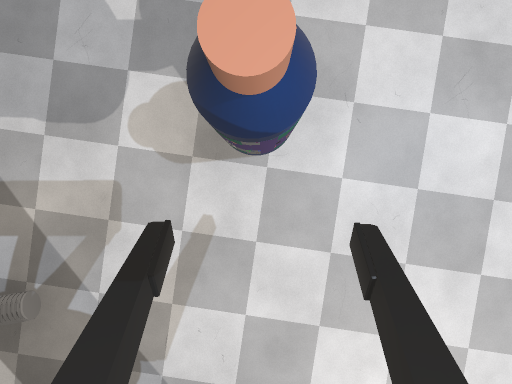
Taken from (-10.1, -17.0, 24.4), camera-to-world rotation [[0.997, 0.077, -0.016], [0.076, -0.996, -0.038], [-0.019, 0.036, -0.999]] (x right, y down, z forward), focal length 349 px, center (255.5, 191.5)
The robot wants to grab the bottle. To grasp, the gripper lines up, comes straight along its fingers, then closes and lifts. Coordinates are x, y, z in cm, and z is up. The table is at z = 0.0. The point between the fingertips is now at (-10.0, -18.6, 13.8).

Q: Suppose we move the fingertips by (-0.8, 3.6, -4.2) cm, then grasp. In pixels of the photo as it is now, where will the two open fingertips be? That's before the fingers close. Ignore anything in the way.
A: (185, 129) and (313, 130)

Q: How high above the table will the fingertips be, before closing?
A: 9.6 cm

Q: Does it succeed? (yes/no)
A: no

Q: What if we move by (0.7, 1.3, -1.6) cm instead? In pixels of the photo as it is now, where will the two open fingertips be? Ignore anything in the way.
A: (208, 188) and (364, 190)

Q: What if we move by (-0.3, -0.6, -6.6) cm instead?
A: (200, 222) and (309, 223)

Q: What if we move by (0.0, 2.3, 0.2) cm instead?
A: (177, 153) and (361, 155)
